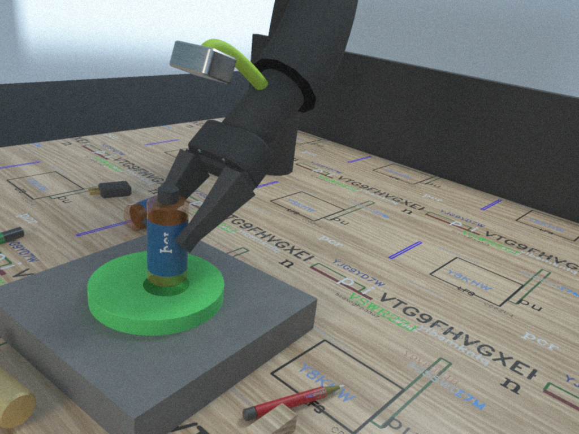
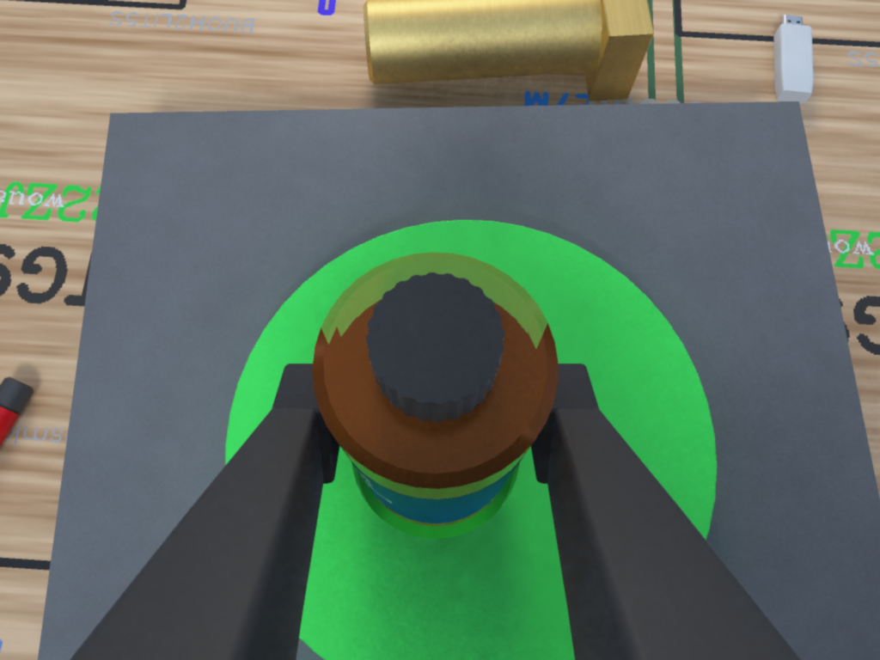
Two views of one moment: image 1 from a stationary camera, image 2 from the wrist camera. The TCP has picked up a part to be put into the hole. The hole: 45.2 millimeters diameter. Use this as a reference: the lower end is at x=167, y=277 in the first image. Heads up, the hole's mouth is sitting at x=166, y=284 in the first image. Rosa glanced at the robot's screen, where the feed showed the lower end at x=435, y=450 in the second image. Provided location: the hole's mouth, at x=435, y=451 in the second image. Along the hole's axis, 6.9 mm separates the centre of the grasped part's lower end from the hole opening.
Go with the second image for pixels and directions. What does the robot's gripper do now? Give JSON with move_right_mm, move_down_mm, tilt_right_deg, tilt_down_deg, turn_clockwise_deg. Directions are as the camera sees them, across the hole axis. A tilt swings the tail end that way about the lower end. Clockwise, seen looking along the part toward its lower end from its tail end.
{"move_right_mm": 0.1, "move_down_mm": -1.0, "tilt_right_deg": 0, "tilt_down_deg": 0, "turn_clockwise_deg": 0}
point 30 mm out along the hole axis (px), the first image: x=166, y=257
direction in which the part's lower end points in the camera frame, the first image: [-0.10, 0.91, 0.40]
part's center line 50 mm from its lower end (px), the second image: x=435, y=408
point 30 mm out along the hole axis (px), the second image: x=436, y=429
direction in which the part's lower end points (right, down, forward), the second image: [0.00, 0.31, 0.95]
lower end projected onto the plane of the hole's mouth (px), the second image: x=435, y=455
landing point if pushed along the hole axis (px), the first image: x=167, y=283
